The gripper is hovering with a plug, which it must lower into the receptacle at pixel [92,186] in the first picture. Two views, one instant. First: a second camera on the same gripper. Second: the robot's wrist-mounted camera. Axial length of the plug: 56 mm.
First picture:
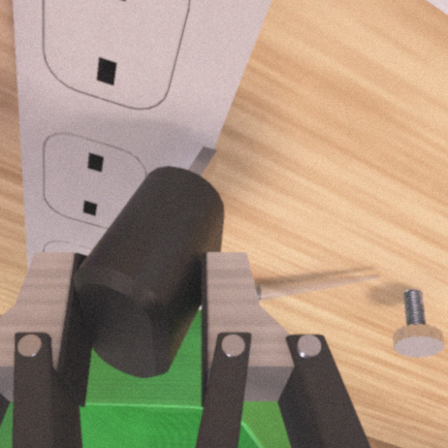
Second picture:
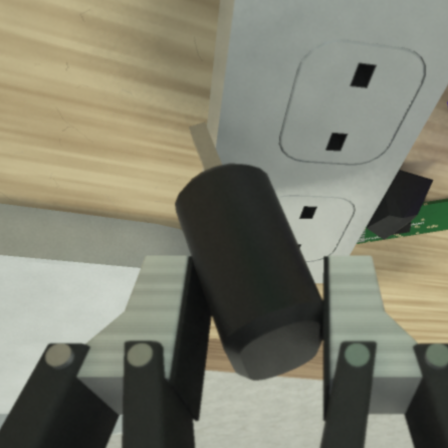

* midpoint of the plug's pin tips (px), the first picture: (208, 187)
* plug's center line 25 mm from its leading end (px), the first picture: (173, 244)
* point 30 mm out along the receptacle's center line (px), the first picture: (64, 262)
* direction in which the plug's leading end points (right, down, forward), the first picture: [0.38, -0.71, 0.59]
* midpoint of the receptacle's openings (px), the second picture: (348, 111)
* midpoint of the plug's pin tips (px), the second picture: (206, 159)
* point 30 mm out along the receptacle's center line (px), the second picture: (372, 207)
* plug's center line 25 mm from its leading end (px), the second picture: (237, 239)
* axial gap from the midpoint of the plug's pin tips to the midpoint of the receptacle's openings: 2.8 mm
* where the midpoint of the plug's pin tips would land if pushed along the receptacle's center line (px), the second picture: (206, 151)
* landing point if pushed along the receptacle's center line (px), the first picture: (209, 180)
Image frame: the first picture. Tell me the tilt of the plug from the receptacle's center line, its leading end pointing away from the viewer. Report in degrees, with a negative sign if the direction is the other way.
1
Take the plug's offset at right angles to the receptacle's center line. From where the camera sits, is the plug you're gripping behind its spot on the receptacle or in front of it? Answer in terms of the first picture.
In front
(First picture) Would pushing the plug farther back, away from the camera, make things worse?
No
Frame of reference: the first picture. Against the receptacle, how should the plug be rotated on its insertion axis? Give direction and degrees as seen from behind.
Clockwise 15°
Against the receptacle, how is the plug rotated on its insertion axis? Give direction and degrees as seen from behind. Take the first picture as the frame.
Anticlockwise 15°
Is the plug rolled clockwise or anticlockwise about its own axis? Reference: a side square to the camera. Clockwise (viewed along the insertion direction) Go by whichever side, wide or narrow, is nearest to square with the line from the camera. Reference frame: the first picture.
anticlockwise
